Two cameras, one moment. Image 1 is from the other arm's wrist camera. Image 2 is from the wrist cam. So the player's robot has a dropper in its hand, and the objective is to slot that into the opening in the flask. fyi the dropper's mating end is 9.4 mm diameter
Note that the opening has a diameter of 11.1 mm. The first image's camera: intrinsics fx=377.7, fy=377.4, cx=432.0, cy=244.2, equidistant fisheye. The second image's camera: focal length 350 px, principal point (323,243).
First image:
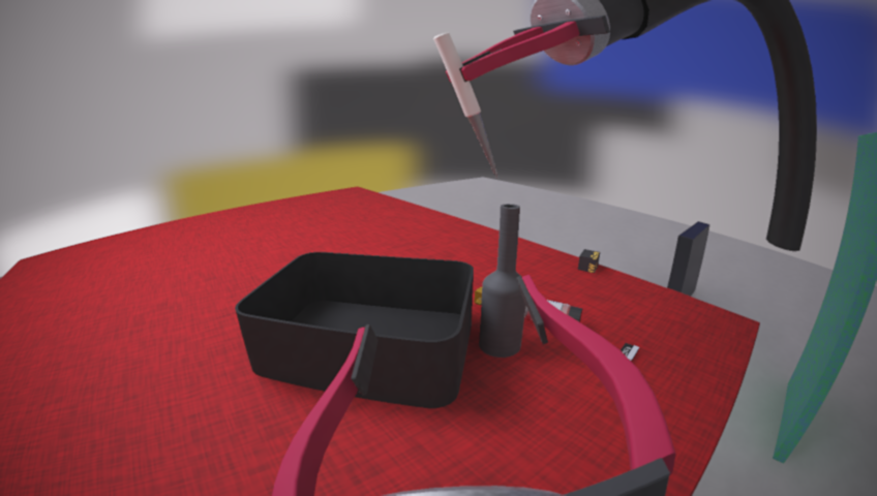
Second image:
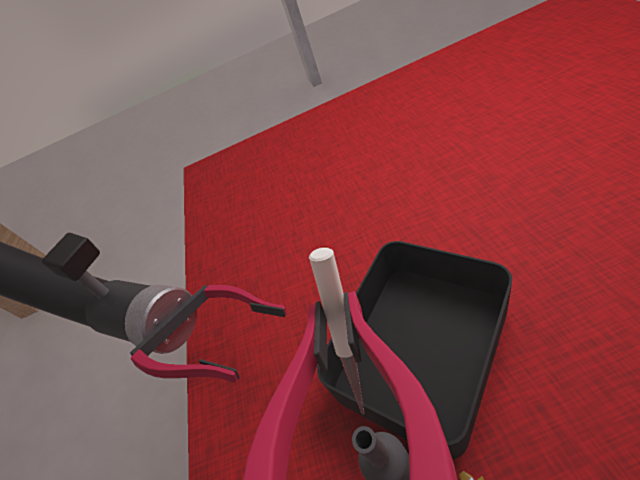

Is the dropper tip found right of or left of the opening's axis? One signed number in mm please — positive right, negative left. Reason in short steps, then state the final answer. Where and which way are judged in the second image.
Tip at (362,413), opening at (363,439)
Gap along the axis ≈ 21.9 mm
Pushed straight in, it lands at (370,422)
Its miss has a component of 7.4 px right
Scale that way ≈ 1.49 px/mm
Offset = 7.4 / 1.49 = 5.0 mm
=> 5.0
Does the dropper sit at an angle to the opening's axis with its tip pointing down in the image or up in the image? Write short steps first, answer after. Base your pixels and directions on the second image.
Tip at (362,413)
50 mm back along its center line: (347,353)
If it were straight, that would be at (342,386)
The difference has a component of 34.2 px up in the image
At about 1.82 px/mm, that's 34.2 / 1.82 = 18.8 mm
Its back end leans asin(18.8 / 50) = 22° that way, so its tip points down in the image
=> Down
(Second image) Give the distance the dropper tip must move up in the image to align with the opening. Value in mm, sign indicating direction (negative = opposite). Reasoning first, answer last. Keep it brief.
Tip at (362,413), opening at (363,439)
Gap along the axis ≈ 21.9 mm
Pushed straight in, it lands at (370,422)
Its miss has a component of 16.7 px up in the image
Scale that way ≈ 1.67 px/mm
Offset = 16.7 / 1.67 = 10.0 mm
=> -10.0
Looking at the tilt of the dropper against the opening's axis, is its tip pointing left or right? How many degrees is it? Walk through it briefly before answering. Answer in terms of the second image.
Tip at (362,413)
50 mm back along its center line: (347,353)
If it were straight, that would be at (342,386)
The difference has a component of 4.8 px right
At about 1.79 px/mm, that's 4.8 / 1.79 = 2.7 mm
Its back end leans asin(2.7 / 50) = 3° that way, so its tip points left
=> 3° left
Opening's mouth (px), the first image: (510,206)
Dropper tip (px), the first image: (497,178)
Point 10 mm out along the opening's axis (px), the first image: (510,193)
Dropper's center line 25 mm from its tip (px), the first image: (486,148)
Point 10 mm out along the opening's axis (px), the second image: (360,435)
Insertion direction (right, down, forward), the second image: [0.30, 0.63, 0.72]
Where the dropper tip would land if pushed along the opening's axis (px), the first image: (496,205)
